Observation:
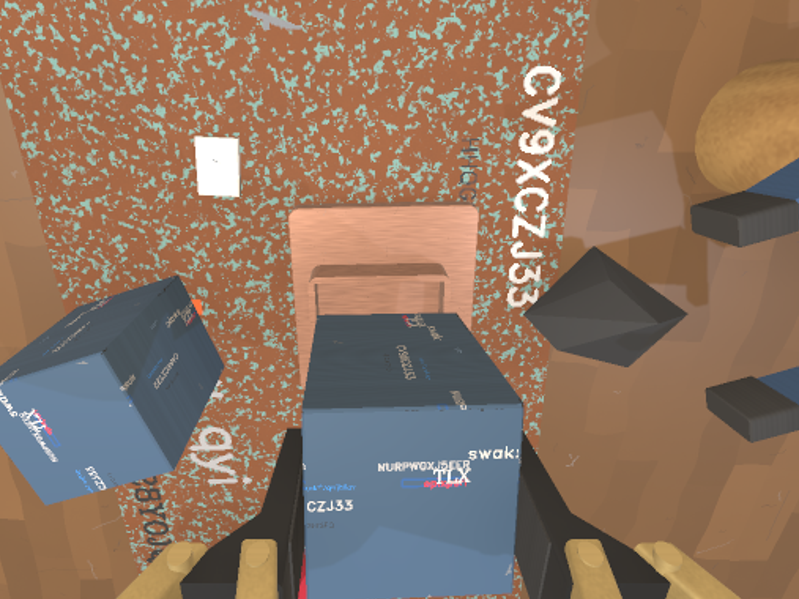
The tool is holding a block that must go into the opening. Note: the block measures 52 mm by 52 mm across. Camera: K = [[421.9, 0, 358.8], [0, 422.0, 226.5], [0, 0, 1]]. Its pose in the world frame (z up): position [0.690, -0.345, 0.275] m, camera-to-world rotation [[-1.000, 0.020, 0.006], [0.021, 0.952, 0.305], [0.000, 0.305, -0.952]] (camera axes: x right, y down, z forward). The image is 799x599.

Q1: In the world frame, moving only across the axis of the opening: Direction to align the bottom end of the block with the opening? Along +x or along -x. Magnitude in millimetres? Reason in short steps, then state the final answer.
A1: Move right ≈ -1.3 mm, along [-1.00, -0.07, 0.00]
Move to the far side ≈ -4.2 mm, along [-0.07, 1.00, 0.00]
x: -1.3 × -1.0 + -4.2 × -0.07 = 1.6 mm
So: 1.6 mm +x
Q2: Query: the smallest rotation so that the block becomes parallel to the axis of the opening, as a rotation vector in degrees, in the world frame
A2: [-9, 2, 0]
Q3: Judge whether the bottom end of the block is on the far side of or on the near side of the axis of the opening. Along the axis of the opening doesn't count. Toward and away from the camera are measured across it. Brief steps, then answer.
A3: Leading end at (386, 378), opening at (379, 339)
Gap along the axis ≈ 20.5 mm
Pushed straight in, it lands at (383, 347)
Its miss has a component of 8.4 px to the far side
Scale that way ≈ 2.03 px/mm
Offset = 8.4 / 2.03 = 4.1 mm
So: Far side
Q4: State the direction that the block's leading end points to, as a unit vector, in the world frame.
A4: [0.04, 0.15, -0.99]
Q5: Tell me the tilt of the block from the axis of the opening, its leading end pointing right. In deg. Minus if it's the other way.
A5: -3
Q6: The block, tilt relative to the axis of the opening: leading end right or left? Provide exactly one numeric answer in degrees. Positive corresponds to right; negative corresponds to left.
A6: -3
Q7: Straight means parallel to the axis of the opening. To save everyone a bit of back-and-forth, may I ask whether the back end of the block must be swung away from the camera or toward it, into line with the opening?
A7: Away
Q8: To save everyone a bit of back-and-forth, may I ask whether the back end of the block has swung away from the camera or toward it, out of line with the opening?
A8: Toward
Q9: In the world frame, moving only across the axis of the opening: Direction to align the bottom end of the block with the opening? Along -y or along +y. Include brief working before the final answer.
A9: Move right ≈ -1.3 mm, along [-1.00, -0.07, 0.00]
Move to the far side ≈ -4.2 mm, along [-0.07, 1.00, 0.00]
y: -1.3 × -0.07 + -4.2 × 1.0 = -4.1 mm
So: -y
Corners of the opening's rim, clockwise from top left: (314, 283), (444, 280), (439, 389), (320, 391)
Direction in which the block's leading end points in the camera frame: [-0.04, -0.16, 0.99]
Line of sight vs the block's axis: 29°
